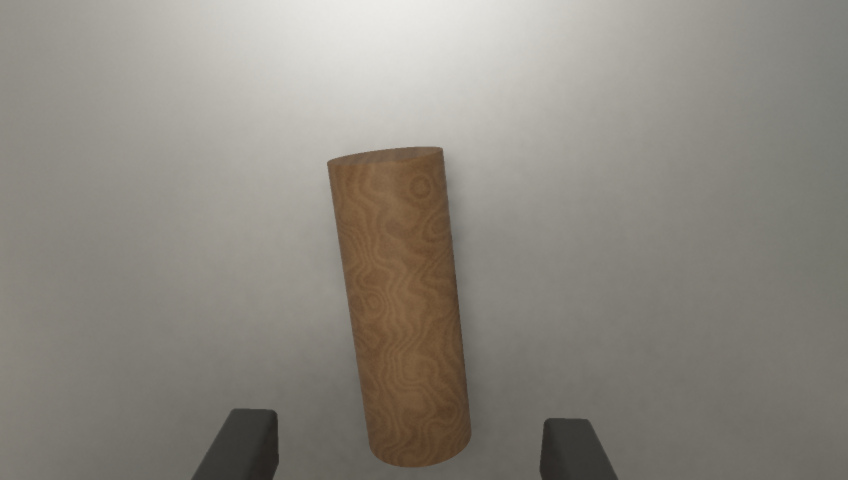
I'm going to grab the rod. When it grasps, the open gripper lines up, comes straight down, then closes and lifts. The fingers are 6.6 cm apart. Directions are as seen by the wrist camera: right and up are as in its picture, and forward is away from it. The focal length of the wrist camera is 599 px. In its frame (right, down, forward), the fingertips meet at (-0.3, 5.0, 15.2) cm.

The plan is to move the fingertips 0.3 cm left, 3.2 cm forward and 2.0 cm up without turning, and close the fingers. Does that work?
No

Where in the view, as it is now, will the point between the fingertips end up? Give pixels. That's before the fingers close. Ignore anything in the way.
(403, 340)

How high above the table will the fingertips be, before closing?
4.5 cm
